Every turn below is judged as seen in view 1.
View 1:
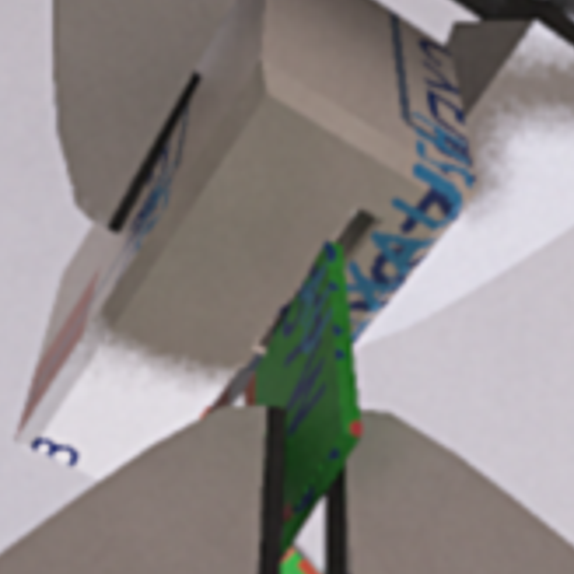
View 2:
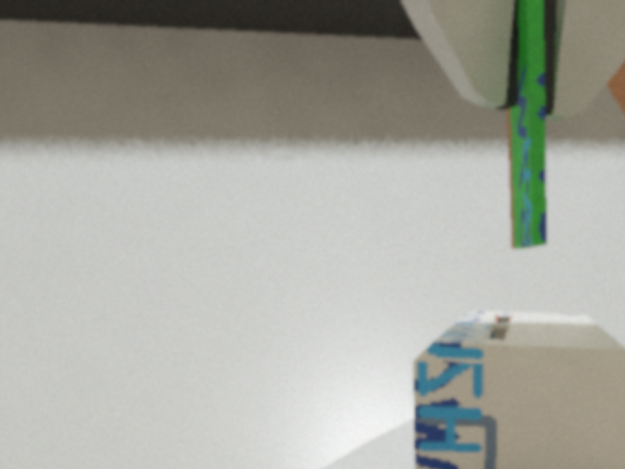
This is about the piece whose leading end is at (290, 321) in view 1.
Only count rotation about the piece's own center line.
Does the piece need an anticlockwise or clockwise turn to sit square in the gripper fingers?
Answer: Anticlockwise
